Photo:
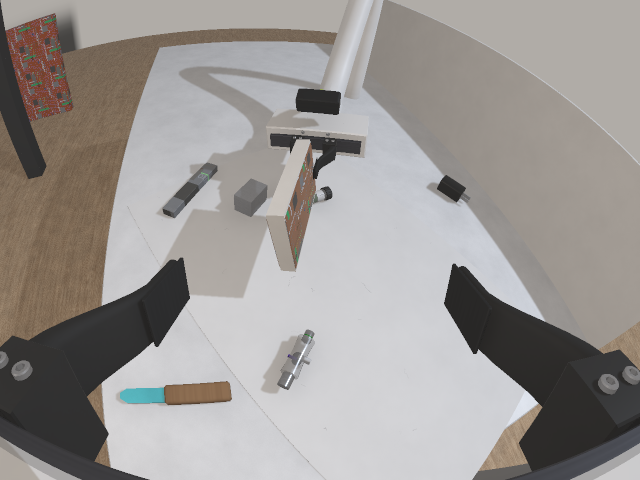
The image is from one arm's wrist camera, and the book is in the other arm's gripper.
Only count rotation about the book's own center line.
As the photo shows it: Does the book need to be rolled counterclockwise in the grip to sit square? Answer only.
no

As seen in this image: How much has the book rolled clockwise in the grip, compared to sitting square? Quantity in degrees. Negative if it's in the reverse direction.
-6

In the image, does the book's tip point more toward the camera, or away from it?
toward

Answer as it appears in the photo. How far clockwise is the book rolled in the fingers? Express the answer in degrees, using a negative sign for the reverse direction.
-6
